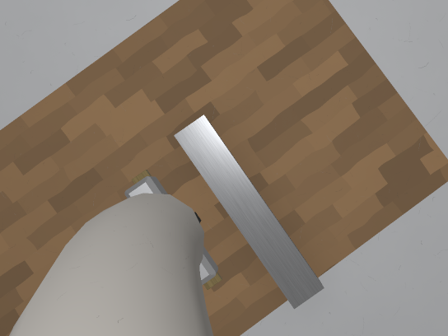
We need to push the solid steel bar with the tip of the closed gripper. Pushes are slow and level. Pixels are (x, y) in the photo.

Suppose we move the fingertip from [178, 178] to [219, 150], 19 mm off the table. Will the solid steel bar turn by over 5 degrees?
Yes.
